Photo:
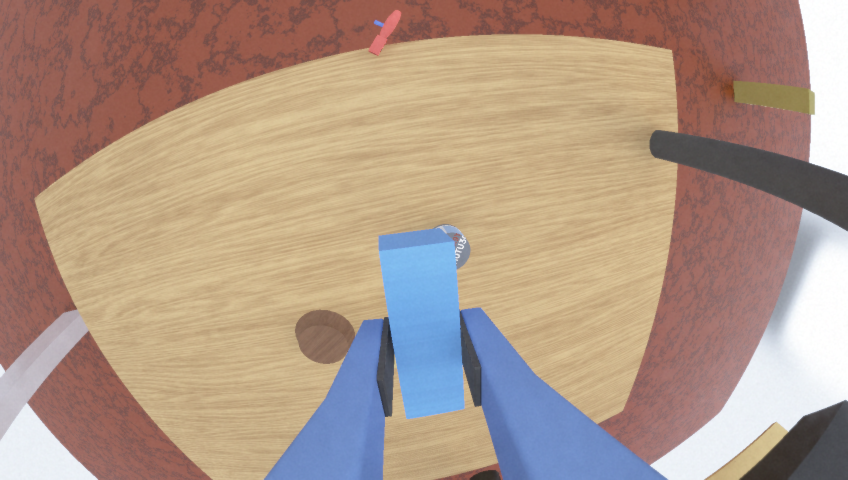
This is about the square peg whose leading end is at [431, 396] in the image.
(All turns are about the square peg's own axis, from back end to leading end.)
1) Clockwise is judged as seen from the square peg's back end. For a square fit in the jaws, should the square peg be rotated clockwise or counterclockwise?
clockwise
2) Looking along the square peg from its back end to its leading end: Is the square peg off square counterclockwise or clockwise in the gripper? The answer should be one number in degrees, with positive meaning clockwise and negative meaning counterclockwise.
-5
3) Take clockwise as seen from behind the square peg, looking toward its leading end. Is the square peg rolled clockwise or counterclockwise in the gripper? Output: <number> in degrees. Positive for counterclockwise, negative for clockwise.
5
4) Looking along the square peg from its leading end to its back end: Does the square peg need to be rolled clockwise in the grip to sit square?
no
